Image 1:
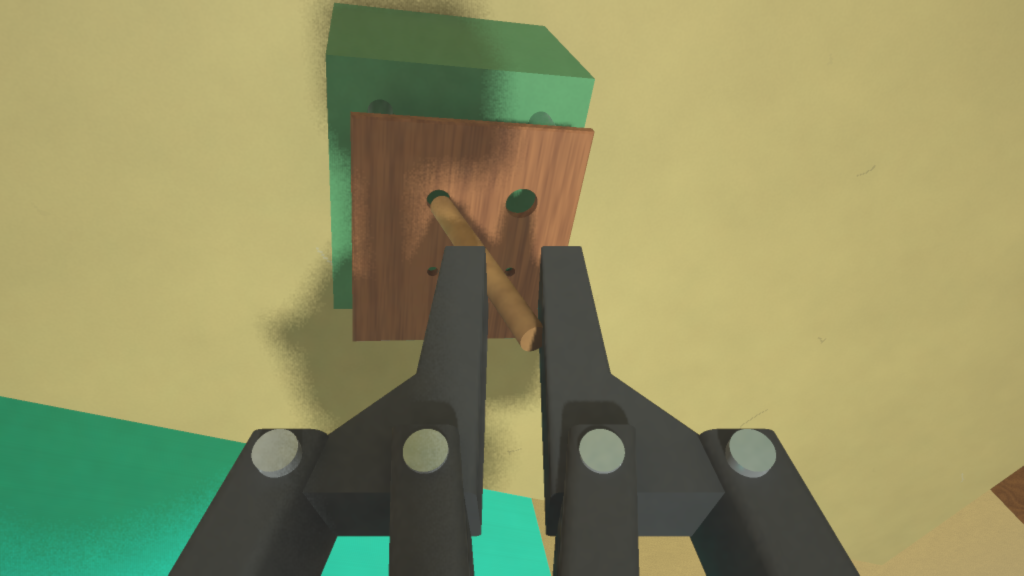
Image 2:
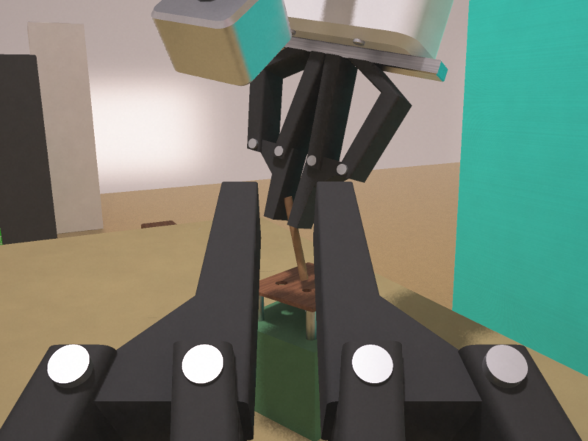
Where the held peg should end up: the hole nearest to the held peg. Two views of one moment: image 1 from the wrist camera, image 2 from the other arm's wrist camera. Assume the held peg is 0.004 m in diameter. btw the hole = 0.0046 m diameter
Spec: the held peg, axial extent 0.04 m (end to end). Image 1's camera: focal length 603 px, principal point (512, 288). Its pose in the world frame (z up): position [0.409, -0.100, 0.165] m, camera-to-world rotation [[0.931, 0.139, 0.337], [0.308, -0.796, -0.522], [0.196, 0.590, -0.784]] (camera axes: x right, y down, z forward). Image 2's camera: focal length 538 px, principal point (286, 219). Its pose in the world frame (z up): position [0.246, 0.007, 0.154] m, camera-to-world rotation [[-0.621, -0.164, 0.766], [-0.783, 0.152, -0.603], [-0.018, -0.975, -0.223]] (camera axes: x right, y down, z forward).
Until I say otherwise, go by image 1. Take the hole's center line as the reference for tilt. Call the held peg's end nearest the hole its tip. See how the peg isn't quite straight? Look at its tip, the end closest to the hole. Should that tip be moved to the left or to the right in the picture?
Right

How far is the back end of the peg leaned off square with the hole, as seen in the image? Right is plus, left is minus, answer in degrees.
12°

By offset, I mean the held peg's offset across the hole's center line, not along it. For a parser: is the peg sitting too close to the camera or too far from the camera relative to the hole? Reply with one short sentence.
It is too close to the camera.

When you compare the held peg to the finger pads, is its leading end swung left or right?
Left

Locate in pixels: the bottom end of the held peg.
(441, 206)

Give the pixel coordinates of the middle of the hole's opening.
(438, 200)

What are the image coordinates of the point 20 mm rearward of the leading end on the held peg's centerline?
(480, 262)

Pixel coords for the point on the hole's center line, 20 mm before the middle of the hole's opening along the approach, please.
(450, 258)

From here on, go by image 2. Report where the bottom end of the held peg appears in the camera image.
(304, 279)

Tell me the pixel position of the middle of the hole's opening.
(306, 290)

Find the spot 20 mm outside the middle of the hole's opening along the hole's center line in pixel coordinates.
(306, 250)

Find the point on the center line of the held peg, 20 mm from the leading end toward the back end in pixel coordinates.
(296, 238)

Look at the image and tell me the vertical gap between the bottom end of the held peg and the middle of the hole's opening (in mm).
6.2

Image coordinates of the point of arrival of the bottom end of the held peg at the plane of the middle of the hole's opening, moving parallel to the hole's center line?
(304, 291)

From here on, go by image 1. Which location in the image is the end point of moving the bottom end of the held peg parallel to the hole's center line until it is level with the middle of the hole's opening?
(437, 190)
